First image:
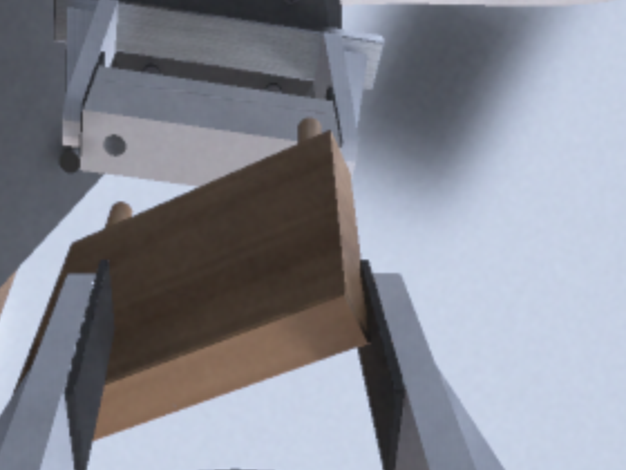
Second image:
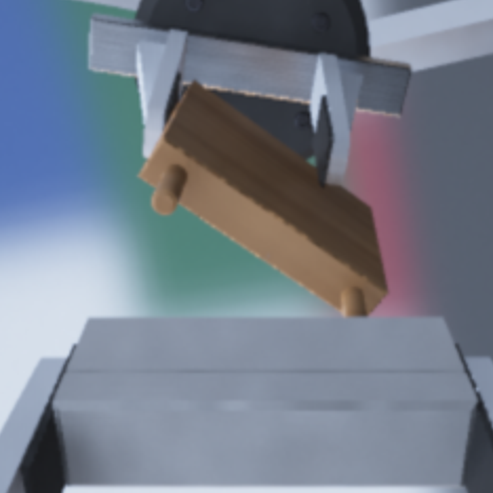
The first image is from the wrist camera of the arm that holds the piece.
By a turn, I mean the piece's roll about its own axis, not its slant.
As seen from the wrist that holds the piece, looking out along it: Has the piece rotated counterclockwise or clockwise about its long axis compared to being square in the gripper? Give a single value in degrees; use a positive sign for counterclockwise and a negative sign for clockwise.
27
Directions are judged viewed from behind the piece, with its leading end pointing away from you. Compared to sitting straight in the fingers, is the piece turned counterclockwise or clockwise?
Counterclockwise
